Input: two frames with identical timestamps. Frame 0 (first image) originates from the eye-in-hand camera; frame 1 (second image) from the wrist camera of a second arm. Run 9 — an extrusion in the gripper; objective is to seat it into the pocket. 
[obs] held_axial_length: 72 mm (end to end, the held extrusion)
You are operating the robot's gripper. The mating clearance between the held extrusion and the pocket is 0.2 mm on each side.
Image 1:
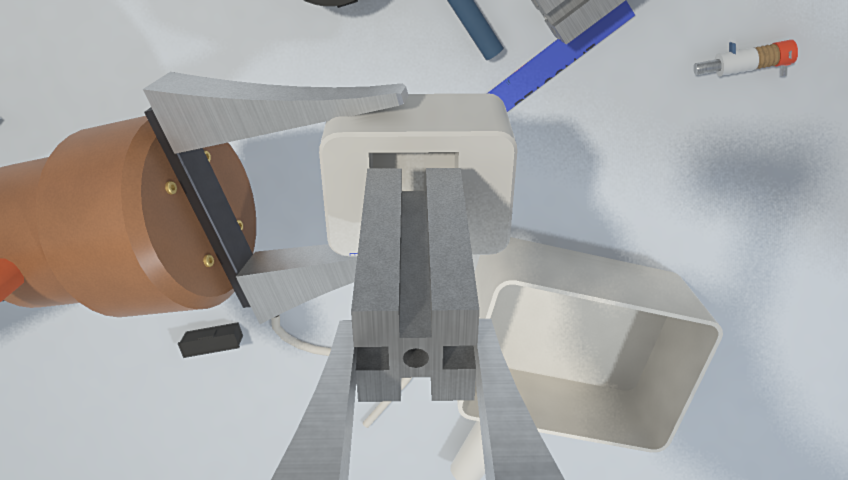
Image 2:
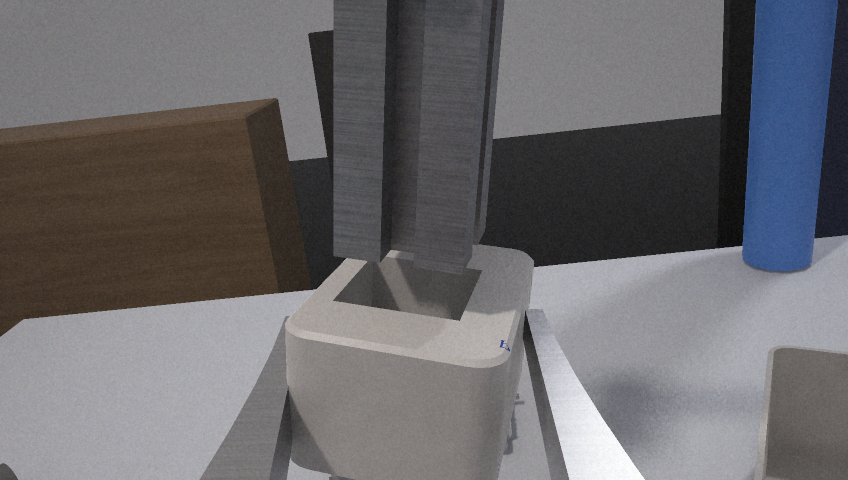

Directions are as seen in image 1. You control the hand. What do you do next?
It's lined up and straight, so slide it straight in.

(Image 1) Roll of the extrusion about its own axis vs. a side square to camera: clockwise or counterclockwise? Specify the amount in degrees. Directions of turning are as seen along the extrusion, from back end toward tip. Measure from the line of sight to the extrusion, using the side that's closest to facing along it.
0.0°

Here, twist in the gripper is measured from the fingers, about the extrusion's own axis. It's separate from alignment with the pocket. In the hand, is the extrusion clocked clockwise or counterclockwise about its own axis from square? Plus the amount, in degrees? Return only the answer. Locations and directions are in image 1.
0.0°
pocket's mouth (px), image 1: (414, 191)
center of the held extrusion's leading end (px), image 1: (414, 208)
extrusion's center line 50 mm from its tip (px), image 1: (415, 301)
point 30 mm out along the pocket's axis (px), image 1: (414, 239)
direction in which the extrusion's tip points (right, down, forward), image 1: [-0.02, -0.55, 0.83]
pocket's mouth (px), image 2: (412, 284)
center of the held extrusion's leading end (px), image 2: (414, 242)
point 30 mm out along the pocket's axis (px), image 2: (417, 167)
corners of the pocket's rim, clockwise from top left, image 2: (373, 254), (482, 270), (459, 320), (332, 300)
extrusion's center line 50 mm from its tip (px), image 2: (423, 27)
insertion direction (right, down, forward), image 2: [-0.05, 0.93, 0.36]
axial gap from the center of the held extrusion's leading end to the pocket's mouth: 11.2 mm
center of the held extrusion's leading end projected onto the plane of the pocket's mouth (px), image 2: (412, 284)
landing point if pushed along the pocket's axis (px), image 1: (414, 191)
